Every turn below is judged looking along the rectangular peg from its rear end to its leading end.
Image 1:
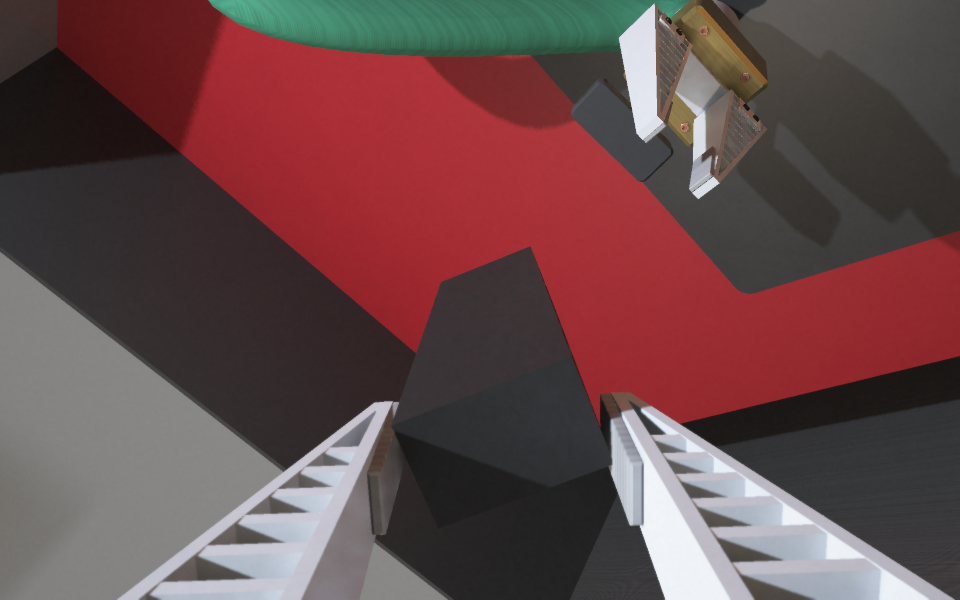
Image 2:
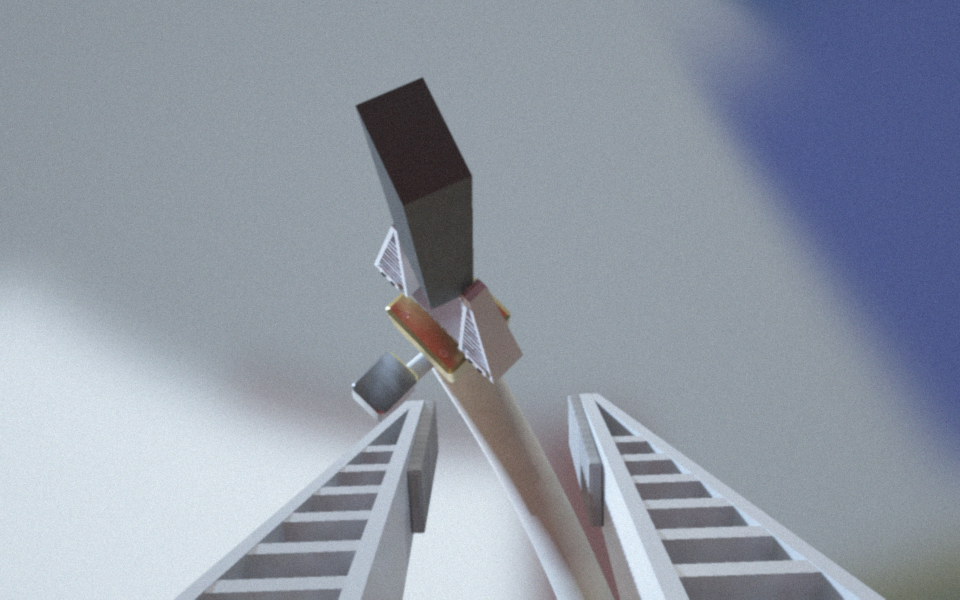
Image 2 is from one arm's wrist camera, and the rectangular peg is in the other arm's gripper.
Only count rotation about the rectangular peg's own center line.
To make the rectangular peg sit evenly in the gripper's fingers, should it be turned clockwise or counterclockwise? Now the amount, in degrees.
Clockwise, 19.5°

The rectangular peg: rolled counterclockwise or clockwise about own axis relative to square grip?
Counterclockwise
